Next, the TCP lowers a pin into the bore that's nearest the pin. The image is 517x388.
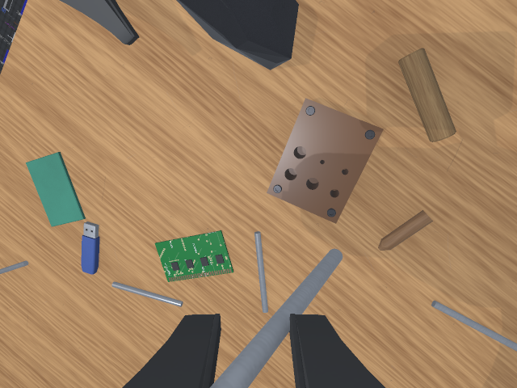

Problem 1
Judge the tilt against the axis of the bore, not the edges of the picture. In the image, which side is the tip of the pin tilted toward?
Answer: Right
